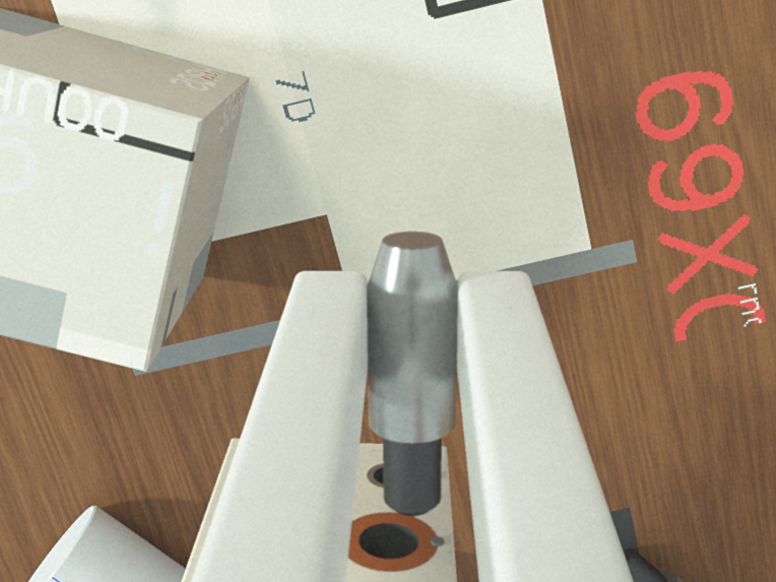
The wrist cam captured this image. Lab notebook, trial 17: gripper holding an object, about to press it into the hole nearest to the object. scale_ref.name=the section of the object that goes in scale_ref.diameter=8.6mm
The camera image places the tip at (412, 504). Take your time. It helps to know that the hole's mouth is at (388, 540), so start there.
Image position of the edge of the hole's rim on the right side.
(419, 542)
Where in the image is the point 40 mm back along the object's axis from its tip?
(412, 251)
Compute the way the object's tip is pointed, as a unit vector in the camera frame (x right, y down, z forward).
[0.00, 0.96, 0.29]
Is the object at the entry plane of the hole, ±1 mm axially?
no
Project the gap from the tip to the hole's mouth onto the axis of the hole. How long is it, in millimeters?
6.3 mm
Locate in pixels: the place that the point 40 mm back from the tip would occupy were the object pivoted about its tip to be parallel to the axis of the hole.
(425, 251)
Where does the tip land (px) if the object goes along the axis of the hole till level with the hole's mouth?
(410, 540)
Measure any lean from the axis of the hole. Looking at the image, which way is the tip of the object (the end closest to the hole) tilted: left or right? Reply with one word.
right
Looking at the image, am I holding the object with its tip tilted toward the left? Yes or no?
No
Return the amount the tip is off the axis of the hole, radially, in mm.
3.3 mm
